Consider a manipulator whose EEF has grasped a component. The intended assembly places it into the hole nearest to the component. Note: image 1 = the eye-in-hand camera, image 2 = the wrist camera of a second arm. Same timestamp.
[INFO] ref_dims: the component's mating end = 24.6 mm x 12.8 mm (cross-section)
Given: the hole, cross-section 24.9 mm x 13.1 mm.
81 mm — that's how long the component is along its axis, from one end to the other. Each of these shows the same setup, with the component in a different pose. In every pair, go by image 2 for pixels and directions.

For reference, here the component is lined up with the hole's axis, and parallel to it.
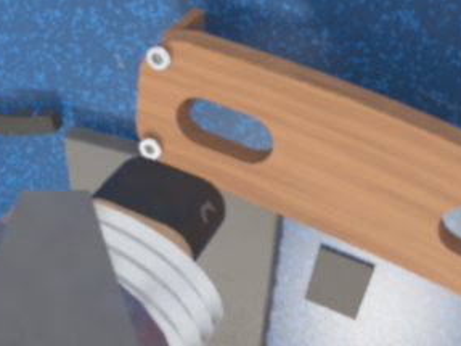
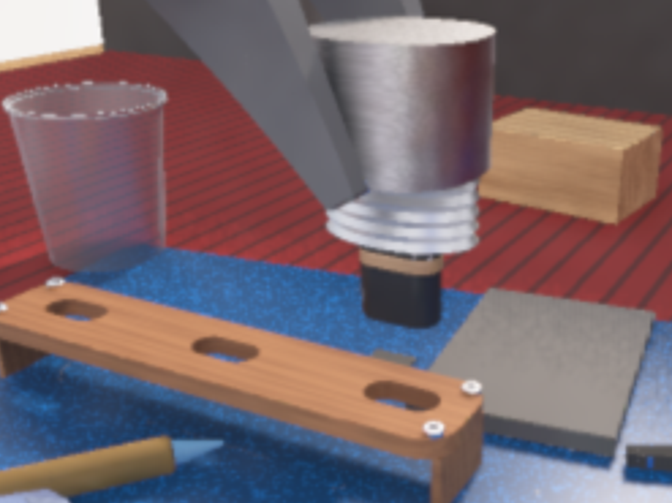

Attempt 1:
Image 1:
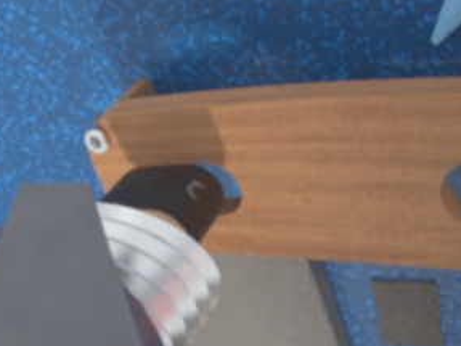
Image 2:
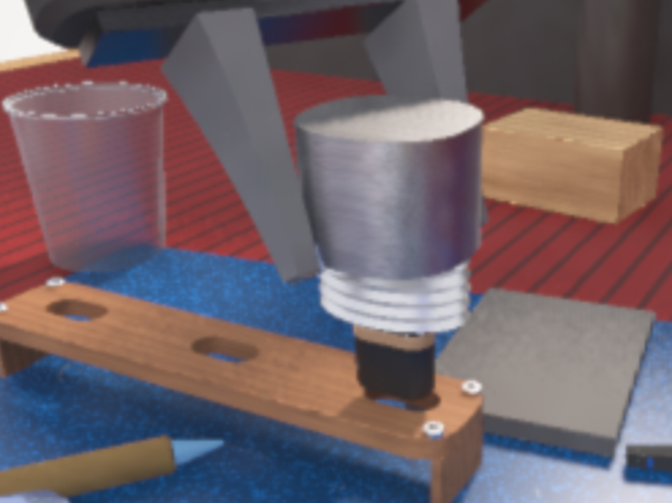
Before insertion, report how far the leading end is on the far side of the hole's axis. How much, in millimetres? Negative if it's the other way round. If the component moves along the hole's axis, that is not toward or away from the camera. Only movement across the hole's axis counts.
-2.8

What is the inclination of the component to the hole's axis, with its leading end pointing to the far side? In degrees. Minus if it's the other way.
1

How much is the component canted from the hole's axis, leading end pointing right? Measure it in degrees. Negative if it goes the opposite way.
1
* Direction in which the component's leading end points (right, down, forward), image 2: [0.00, 0.91, 0.42]

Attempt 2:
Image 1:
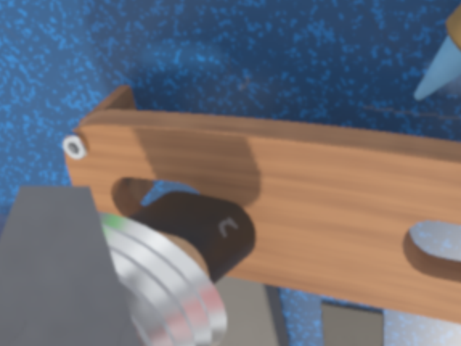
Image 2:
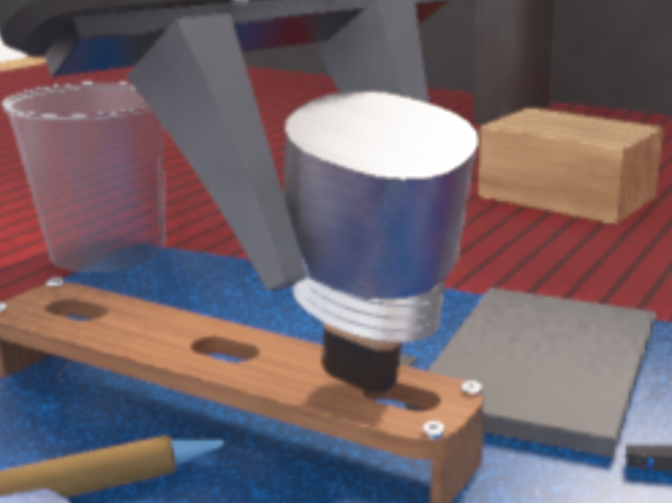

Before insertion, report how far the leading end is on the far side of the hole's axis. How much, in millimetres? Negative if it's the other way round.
6.3

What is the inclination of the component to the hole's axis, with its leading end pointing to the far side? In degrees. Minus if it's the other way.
11

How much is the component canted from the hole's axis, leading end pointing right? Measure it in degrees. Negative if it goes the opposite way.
-6
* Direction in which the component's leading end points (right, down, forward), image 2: [-0.13, 0.82, 0.56]

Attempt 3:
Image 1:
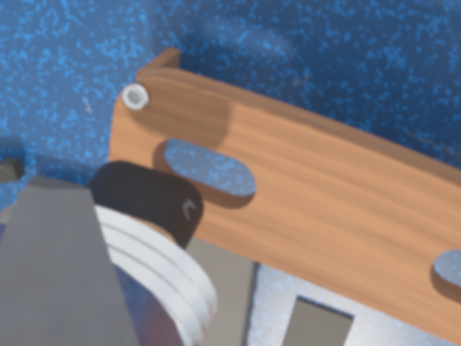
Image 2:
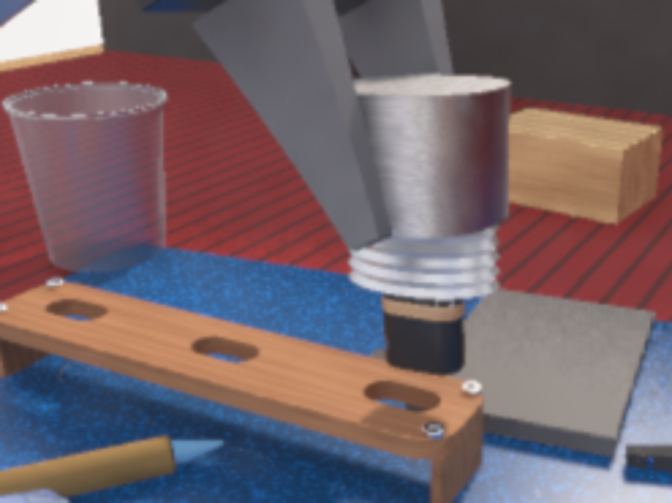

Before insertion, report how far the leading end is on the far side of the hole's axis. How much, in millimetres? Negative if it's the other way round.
-2.5

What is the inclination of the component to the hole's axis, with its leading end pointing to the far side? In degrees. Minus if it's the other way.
-5

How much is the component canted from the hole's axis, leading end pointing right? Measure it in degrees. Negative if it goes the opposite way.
2
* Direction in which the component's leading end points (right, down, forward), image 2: [0.01, 0.95, 0.32]

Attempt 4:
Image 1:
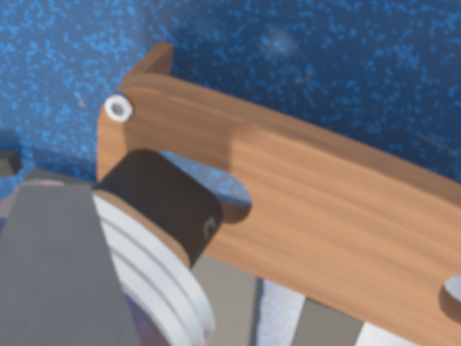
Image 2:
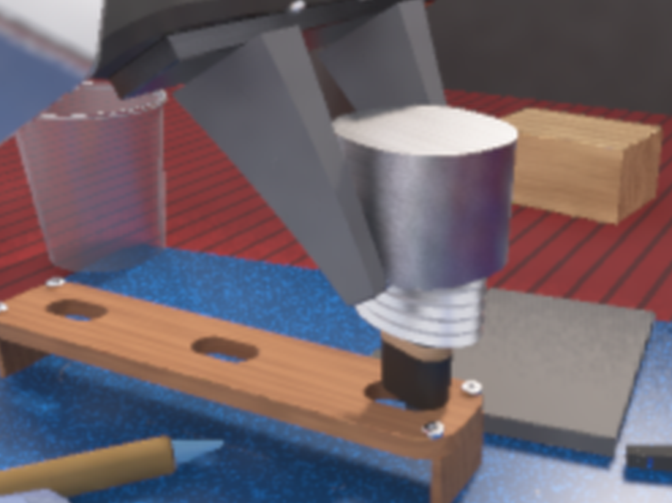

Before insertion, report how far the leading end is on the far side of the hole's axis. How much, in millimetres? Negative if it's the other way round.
-0.9

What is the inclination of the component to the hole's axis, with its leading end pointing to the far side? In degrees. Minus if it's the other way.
1

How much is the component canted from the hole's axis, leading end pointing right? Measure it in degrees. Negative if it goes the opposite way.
-2
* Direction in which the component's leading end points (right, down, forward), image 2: [-0.04, 0.91, 0.42]
